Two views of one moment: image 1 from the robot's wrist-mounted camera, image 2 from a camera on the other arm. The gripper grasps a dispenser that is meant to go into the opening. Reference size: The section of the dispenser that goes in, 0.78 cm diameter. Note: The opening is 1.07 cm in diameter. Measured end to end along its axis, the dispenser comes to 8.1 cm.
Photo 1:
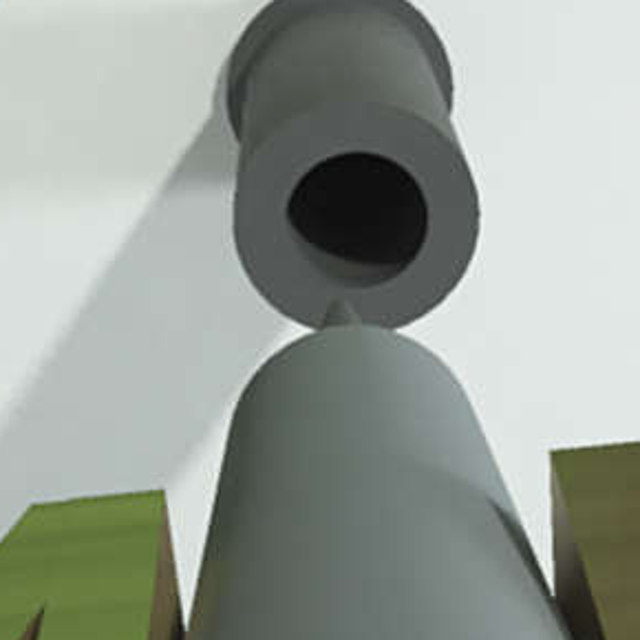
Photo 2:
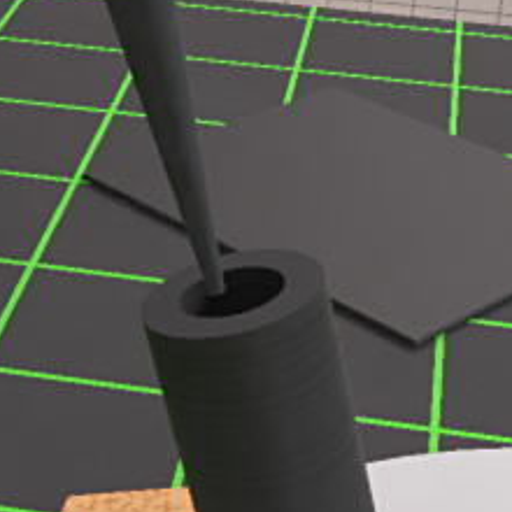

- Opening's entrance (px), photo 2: (231, 291)
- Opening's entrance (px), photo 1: (357, 220)

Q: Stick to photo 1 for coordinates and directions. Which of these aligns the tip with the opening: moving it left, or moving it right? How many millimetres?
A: Right, 2.0 mm

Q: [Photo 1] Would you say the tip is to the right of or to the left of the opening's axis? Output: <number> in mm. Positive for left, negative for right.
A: 2.0
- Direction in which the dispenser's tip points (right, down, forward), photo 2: [0.27, 0.93, 0.25]
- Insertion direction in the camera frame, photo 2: [0.25, 0.86, 0.45]
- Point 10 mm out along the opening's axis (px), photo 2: (209, 199)
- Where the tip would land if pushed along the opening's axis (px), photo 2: (223, 320)
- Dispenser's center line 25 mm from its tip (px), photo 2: (149, 33)

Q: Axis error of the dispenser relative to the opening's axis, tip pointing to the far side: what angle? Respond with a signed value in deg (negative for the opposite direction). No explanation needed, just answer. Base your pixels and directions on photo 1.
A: 11.7
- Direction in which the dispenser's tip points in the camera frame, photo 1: [-0.05, -0.02, 1.00]
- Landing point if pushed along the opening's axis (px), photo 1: (338, 294)
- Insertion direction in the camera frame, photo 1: [-0.07, -0.23, 0.97]
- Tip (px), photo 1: (339, 308)

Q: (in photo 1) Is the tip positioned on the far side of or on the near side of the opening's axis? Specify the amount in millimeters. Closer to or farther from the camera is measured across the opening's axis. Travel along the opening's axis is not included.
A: Far side, 5.6 mm
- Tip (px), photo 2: (217, 292)
